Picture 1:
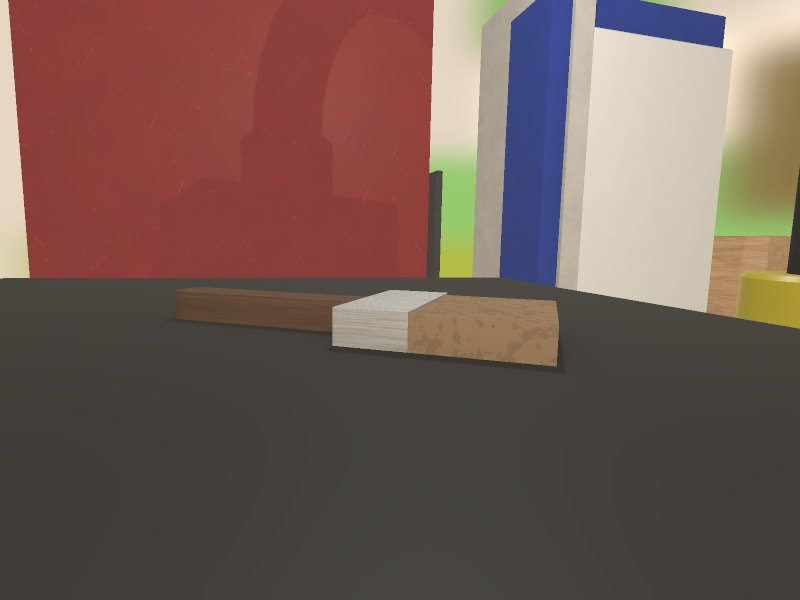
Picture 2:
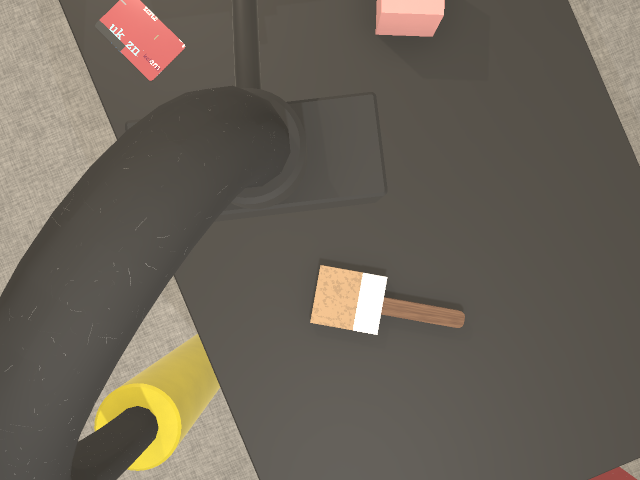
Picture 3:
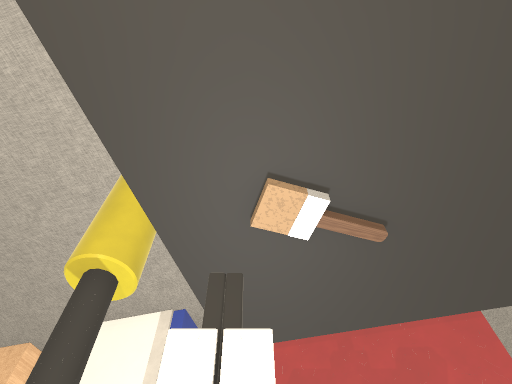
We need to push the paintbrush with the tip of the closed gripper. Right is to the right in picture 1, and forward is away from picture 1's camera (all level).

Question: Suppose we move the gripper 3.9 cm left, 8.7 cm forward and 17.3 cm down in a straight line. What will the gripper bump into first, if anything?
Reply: Nothing
